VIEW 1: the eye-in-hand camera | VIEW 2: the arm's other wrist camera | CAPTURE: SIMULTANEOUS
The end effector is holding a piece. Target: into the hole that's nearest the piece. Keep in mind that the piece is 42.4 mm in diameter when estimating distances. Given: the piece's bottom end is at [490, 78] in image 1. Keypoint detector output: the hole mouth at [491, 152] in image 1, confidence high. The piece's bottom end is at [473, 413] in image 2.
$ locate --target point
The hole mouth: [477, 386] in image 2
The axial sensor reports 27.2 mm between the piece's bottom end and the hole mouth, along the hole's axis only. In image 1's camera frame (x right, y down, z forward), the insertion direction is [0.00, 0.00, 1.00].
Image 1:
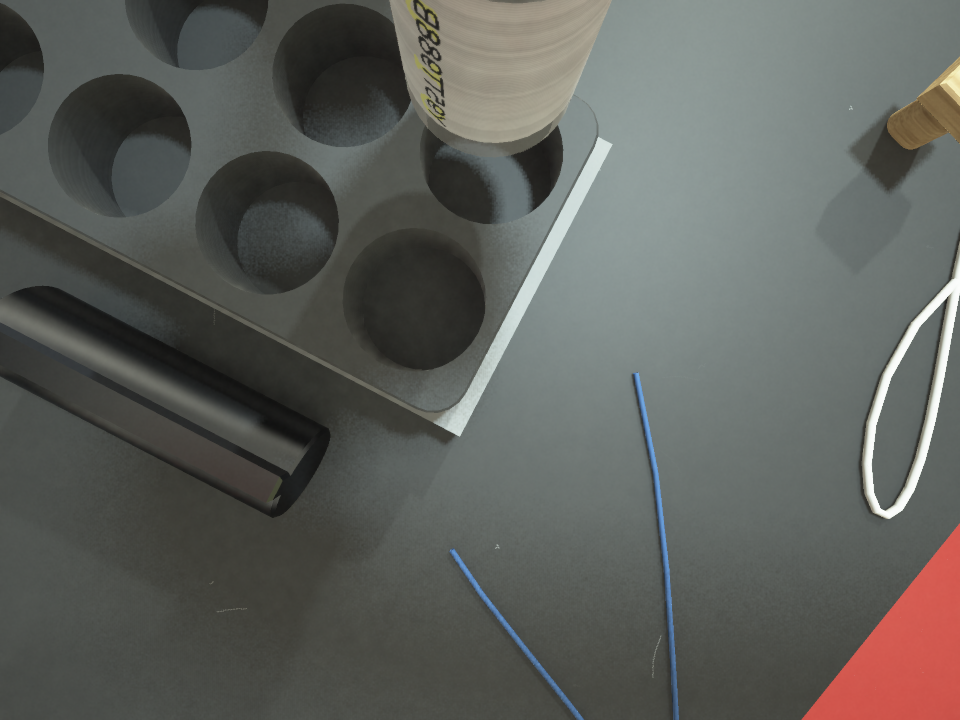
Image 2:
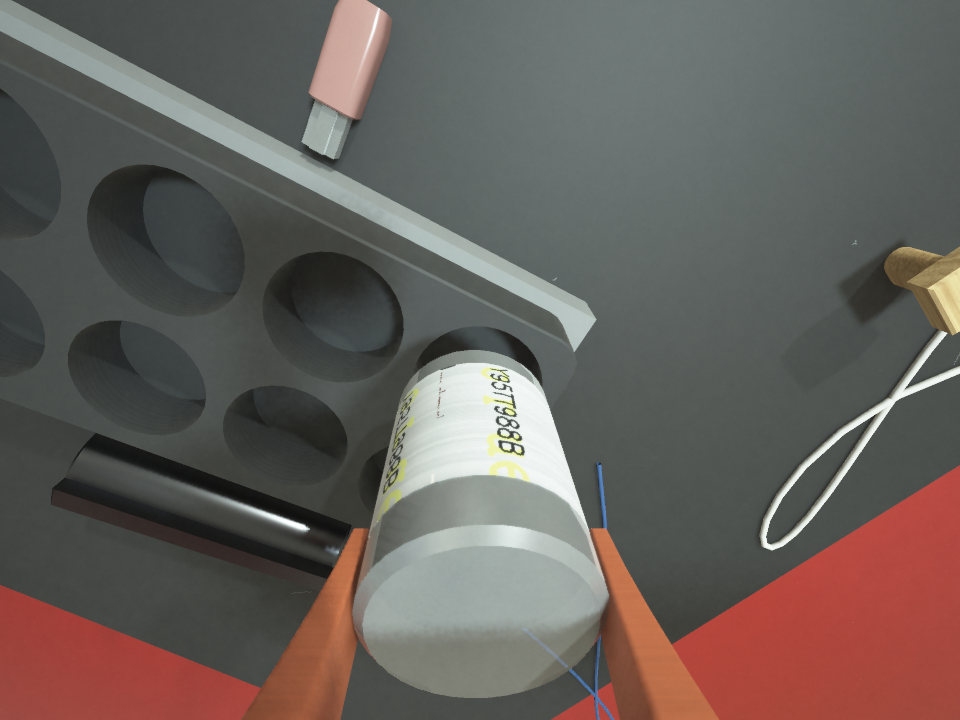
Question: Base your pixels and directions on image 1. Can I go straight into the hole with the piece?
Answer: Not yet. Tilt the piece's back end 2° left, pivoting on its leading end. Move the piece 1.3 mm right and 6.6 mm closer to the camera. Then slide it straight in.
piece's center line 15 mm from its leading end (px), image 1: [494, 36]
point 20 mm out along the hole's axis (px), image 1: [493, 118]
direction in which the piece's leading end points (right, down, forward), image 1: [-0.04, 0.00, 1.00]
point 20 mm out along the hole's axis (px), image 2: [477, 418]
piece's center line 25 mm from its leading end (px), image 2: [475, 471]
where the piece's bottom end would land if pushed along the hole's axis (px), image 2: [474, 369]
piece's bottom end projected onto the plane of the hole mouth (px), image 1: [488, 131]
